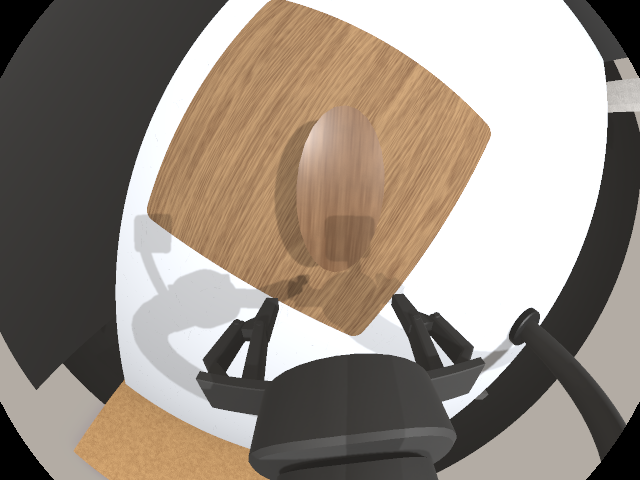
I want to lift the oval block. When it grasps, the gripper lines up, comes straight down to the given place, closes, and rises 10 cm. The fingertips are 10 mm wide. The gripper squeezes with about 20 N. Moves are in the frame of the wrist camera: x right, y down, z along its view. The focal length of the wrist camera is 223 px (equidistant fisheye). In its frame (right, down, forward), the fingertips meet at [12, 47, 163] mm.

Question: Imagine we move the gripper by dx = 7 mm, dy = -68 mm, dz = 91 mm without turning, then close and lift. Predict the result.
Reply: It's held firmly, and lifts cleanly.
